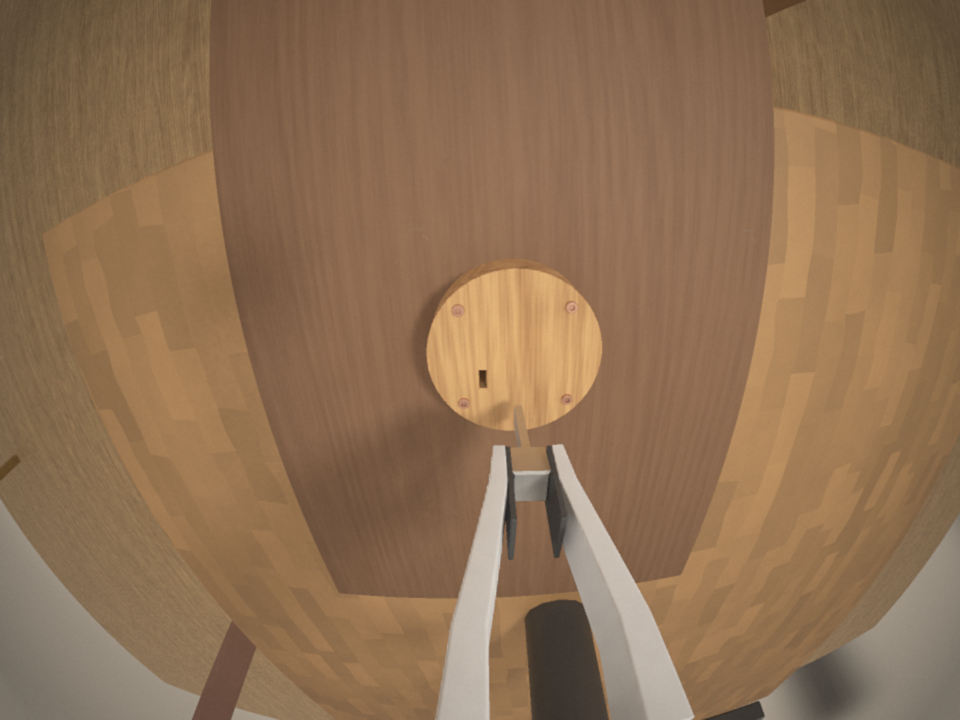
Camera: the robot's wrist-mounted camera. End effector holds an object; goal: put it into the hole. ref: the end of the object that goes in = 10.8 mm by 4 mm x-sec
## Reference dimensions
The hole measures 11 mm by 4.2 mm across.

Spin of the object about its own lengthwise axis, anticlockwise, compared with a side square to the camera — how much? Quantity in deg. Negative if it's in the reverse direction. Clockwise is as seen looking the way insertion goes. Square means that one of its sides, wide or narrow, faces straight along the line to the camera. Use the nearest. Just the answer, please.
-11

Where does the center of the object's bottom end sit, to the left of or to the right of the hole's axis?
right

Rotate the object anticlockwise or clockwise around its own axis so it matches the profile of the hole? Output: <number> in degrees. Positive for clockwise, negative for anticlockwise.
-2

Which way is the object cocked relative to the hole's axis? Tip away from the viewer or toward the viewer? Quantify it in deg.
5 degrees away

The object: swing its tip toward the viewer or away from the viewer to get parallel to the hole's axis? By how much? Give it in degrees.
5 degrees toward

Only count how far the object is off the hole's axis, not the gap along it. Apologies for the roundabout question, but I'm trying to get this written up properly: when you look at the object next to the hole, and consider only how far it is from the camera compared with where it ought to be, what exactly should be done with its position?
Move it closer to the camera

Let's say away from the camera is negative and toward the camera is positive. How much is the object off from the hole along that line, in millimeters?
-16 mm
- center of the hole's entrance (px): (482, 379)
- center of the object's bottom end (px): (517, 414)
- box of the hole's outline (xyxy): [478, 370, 486, 388]
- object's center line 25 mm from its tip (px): (522, 438)
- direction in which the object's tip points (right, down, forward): [0.00, -0.33, 0.94]
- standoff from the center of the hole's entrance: 14 mm
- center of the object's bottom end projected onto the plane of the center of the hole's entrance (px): (515, 401)
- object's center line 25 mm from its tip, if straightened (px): (521, 442)
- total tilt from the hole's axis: 5 degrees
